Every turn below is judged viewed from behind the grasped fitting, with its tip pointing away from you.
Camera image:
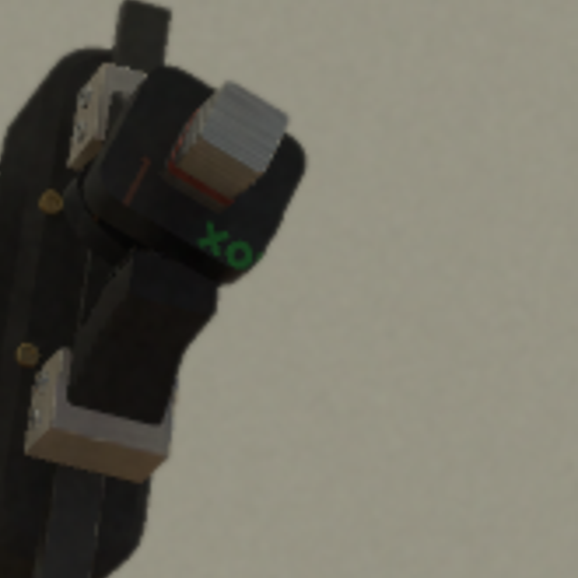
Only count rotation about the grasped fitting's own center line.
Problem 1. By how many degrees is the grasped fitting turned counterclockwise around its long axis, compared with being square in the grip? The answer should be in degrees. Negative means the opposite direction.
17

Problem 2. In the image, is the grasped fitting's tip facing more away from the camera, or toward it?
toward
